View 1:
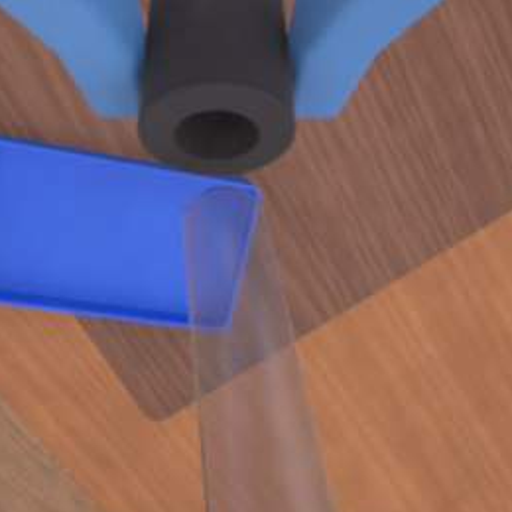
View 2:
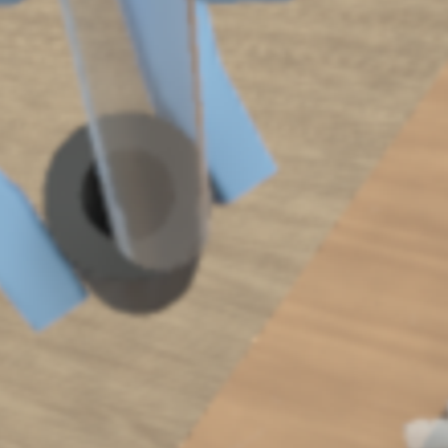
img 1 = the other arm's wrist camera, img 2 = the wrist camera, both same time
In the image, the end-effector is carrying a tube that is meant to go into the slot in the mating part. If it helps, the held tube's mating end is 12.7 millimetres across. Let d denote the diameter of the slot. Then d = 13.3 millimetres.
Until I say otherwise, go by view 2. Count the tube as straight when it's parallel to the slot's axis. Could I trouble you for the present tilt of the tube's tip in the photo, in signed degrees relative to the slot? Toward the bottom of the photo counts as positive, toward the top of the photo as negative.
+16°

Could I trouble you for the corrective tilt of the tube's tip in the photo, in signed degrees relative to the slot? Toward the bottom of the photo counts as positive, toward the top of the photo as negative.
-16°

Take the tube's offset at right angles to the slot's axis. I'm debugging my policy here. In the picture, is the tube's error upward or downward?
Downward

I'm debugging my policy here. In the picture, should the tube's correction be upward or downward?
Upward

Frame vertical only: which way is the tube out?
Toward the bottom

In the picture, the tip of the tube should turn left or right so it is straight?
left

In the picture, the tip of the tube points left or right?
right

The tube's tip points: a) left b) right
b

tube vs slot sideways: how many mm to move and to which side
5 mm, left

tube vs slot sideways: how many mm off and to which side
5 mm, right
